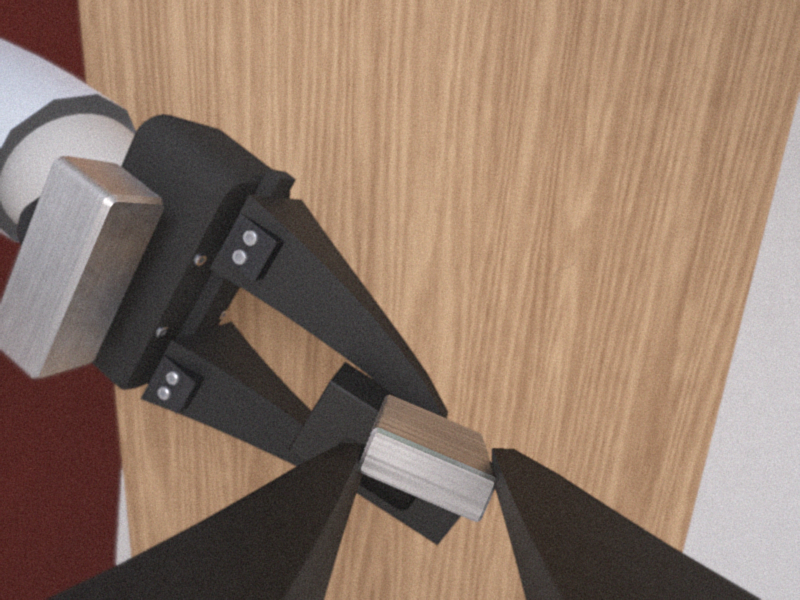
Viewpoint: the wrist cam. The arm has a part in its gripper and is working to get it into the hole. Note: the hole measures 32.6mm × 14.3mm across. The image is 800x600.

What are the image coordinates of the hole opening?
(375, 474)

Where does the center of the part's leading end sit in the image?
(427, 430)

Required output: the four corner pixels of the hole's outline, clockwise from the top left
(344, 433), (426, 485), (404, 513), (325, 462)

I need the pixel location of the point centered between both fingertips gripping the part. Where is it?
(427, 458)

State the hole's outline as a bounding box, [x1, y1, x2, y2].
[325, 433, 426, 513]

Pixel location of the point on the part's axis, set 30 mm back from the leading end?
(427, 475)

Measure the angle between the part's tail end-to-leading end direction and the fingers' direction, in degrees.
0 degrees

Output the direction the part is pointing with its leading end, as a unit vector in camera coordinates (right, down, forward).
[0.06, -0.05, 1.00]

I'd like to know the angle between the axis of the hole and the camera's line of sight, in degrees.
37 degrees

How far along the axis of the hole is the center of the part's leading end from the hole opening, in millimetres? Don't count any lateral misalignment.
19.6 mm

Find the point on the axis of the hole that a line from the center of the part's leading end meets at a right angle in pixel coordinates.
(360, 512)

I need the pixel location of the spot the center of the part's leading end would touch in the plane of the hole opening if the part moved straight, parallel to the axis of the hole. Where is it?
(434, 399)

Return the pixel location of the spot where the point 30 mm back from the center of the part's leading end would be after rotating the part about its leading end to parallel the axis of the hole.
(411, 499)

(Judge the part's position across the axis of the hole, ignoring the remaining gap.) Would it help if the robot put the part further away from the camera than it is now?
Yes

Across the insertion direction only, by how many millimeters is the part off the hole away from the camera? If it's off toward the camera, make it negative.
-33.8 mm

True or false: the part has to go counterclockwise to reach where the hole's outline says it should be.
False.

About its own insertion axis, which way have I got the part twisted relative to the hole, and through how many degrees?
Counterclockwise, through 10 degrees.

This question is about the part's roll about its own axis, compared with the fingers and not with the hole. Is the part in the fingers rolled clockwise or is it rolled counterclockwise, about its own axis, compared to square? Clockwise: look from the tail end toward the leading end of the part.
clockwise

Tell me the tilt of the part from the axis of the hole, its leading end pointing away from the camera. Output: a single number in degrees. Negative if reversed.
13

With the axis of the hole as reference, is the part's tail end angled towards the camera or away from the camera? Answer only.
towards

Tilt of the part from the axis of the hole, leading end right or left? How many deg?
left, 3 degrees

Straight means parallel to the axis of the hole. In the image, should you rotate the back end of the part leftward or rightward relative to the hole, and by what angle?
Leftward, 3°

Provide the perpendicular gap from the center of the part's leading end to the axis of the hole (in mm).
35.6 mm
